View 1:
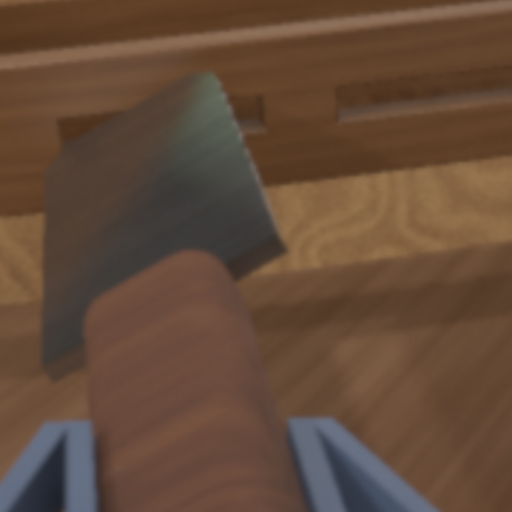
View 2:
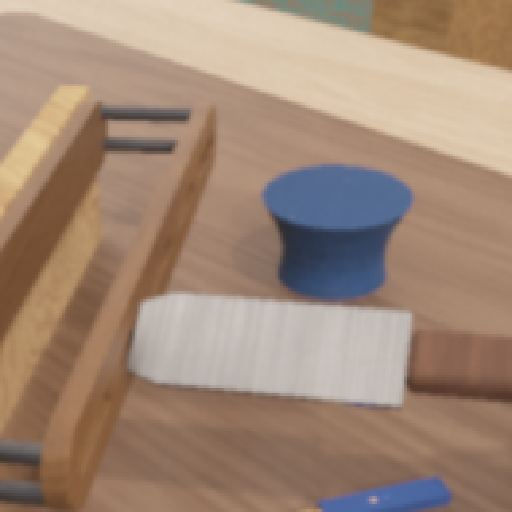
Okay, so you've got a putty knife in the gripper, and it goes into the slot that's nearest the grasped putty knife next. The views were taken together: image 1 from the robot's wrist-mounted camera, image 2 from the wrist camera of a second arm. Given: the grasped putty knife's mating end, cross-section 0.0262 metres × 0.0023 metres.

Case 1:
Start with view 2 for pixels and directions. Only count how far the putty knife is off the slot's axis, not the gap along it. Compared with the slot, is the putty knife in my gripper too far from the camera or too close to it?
It's too close to the camera.
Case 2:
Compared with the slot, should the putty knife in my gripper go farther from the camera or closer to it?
It should go farther from the camera.
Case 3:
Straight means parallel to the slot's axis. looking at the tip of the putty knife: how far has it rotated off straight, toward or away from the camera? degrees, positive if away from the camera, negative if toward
+2°
